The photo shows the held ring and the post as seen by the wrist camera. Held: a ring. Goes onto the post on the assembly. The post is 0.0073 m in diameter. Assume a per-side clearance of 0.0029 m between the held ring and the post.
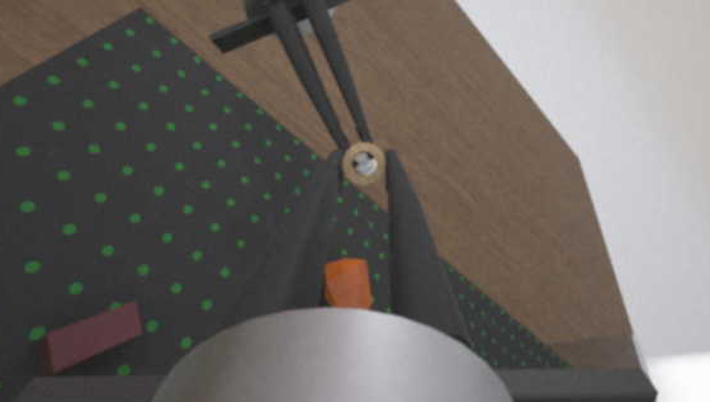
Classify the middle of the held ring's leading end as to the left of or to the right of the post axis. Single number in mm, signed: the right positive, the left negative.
3.1

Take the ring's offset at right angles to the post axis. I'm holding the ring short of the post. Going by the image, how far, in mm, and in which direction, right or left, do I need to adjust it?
3.1 mm, left

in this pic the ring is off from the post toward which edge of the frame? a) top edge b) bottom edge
b

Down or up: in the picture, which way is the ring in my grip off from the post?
down
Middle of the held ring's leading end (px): [364, 164]
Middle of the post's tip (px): [360, 155]
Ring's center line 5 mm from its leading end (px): [364, 163]
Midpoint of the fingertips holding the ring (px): [364, 161]
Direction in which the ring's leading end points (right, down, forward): [0.00, 0.23, 0.97]
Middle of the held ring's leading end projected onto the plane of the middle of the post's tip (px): [365, 166]
